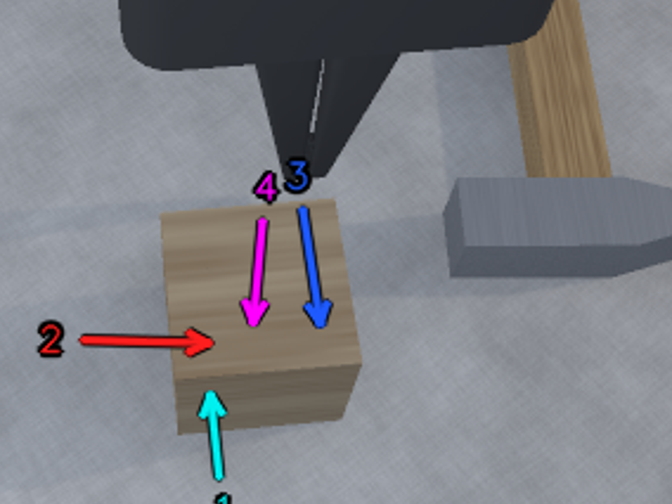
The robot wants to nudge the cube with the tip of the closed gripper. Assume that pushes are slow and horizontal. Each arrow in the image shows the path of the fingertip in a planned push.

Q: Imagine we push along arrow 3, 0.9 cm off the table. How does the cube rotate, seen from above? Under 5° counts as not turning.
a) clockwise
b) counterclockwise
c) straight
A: a
